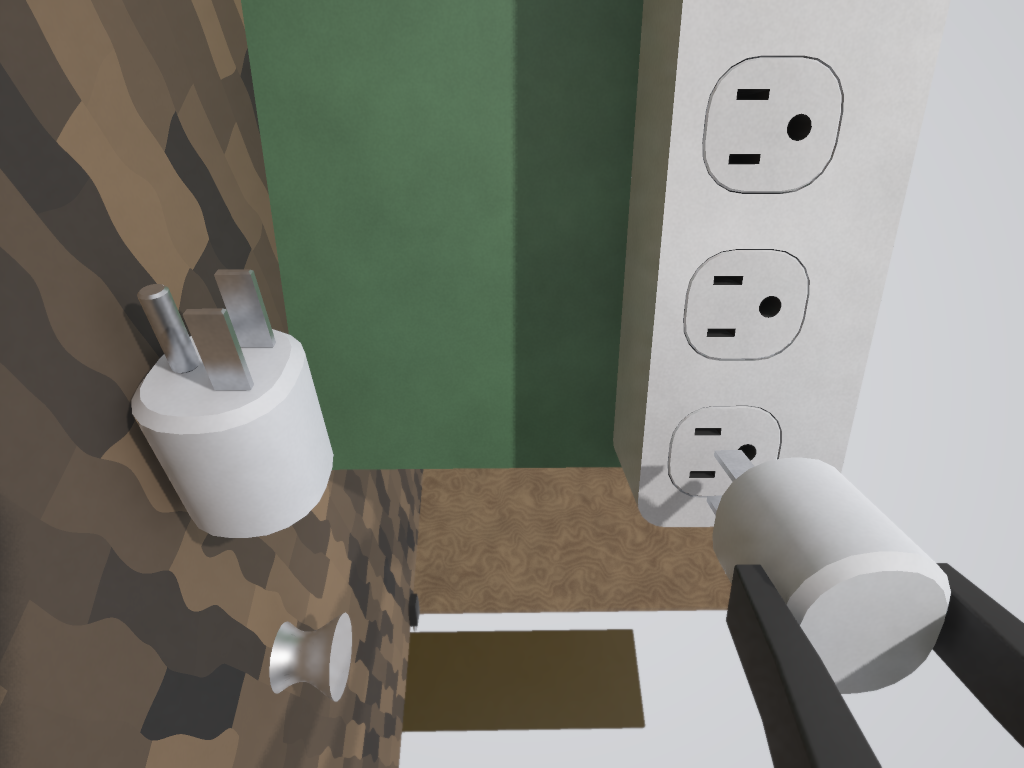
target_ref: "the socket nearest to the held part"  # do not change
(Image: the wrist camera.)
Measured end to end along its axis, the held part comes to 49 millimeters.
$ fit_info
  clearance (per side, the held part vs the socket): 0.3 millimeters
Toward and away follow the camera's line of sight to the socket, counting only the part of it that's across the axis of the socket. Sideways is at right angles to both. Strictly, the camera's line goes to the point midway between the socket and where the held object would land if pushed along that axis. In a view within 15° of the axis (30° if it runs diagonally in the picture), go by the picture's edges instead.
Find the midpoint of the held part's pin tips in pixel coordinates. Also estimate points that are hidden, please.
(743, 474)

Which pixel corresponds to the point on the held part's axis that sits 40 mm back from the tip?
(838, 597)

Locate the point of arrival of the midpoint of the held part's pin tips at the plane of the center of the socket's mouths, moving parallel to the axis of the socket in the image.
(722, 447)

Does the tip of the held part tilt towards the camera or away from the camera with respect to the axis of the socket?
towards

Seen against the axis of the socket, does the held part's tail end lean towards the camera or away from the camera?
away

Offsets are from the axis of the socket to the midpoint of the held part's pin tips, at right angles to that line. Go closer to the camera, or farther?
Farther.

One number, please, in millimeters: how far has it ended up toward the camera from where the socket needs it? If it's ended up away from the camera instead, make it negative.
+1.7 mm
